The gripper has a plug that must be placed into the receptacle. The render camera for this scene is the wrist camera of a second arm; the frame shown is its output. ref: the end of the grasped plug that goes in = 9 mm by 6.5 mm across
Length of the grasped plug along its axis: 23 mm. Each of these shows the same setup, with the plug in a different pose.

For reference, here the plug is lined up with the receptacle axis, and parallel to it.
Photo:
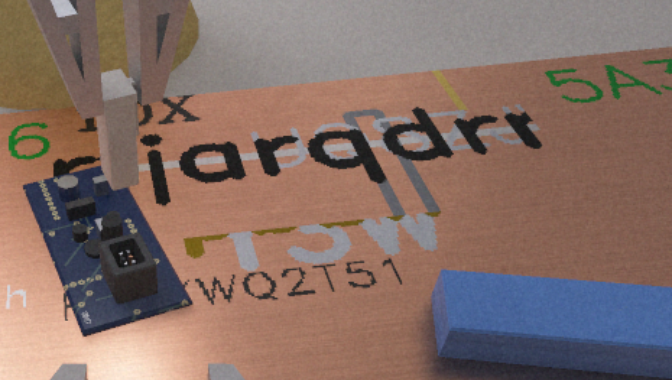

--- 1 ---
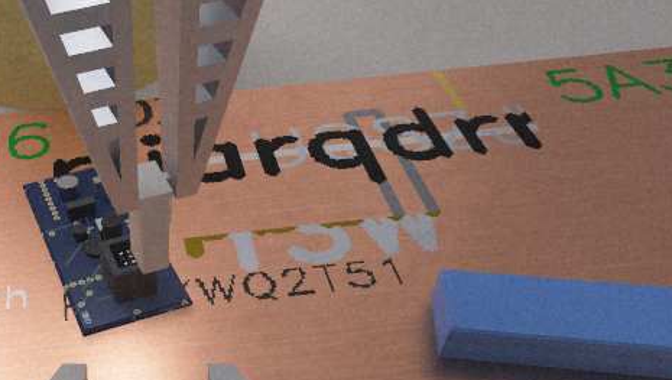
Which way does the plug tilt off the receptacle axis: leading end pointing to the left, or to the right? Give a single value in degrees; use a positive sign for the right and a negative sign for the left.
-1
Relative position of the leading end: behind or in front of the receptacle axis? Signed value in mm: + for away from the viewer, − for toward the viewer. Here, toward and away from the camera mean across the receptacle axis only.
-14.0
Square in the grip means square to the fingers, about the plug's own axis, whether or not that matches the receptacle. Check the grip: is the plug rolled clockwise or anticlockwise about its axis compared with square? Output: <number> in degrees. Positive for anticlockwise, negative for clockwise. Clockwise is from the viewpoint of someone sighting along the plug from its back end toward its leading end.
0
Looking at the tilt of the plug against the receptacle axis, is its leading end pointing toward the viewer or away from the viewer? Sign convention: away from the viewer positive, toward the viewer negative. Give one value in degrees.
3
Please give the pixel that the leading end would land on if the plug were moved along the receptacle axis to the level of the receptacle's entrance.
(151, 290)

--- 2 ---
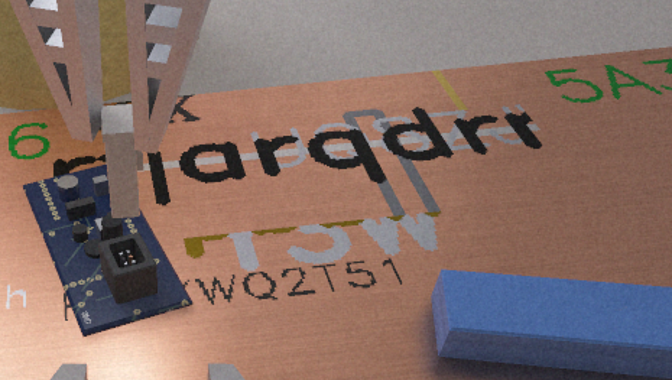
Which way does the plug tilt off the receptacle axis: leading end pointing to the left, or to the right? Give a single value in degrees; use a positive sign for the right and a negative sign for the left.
0
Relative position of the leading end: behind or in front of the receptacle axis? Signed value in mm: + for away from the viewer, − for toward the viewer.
-2.9
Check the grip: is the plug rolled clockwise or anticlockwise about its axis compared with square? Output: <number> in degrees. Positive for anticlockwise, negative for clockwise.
20
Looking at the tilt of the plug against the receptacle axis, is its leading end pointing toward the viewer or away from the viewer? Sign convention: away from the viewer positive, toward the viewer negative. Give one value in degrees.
0
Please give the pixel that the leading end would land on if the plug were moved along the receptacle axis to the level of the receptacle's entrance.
(129, 260)

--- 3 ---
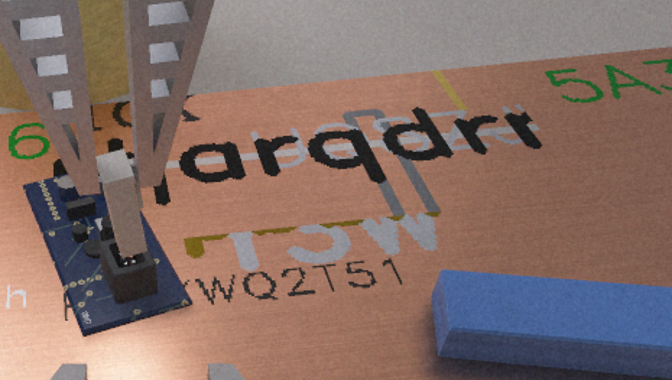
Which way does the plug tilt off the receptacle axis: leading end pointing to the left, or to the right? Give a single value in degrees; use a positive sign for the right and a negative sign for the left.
6
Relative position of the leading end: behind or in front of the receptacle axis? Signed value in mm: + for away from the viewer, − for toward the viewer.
-4.3
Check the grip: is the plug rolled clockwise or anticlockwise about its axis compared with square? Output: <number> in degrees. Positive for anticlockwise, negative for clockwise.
5
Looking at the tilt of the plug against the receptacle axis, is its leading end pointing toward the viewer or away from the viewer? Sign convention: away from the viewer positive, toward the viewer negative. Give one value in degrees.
0
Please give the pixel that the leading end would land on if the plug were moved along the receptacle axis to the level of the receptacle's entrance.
(132, 264)

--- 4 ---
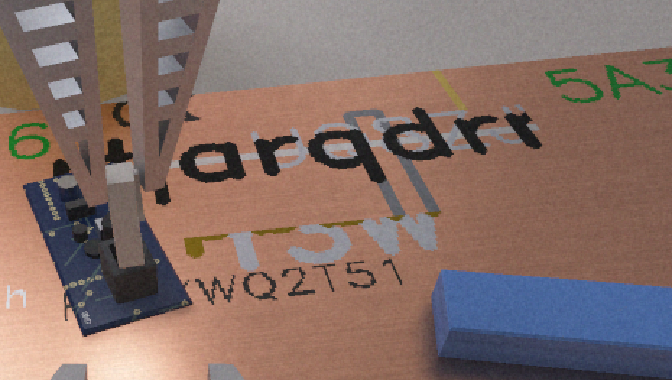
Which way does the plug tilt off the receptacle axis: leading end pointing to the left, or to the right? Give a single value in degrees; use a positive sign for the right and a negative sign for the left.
3
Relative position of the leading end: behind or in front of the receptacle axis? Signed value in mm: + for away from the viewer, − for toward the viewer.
-3.1
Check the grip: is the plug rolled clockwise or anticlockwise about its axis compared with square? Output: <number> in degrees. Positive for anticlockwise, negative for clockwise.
-14
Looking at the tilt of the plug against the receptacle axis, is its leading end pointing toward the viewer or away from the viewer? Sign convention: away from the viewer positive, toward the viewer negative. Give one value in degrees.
-11
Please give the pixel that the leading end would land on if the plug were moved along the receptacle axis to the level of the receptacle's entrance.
(131, 261)

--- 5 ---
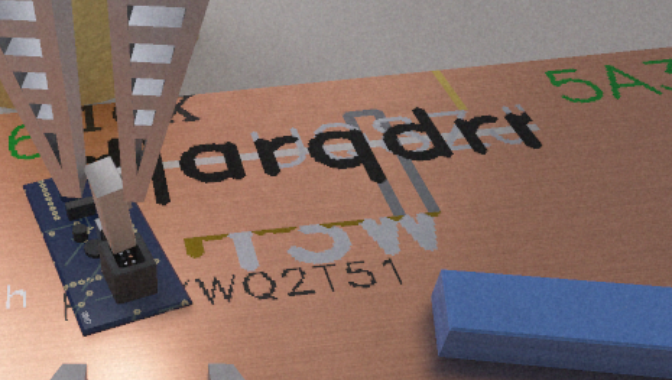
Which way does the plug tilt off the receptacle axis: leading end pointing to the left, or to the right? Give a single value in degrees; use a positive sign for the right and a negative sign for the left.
6
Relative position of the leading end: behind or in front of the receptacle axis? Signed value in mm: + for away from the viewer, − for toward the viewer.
4.8
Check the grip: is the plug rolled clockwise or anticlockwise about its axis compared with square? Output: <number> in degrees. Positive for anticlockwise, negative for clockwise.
29
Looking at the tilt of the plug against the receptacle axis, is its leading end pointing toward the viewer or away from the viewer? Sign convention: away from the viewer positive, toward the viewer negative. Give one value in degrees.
11
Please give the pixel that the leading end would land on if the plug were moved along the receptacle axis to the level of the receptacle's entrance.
(120, 241)
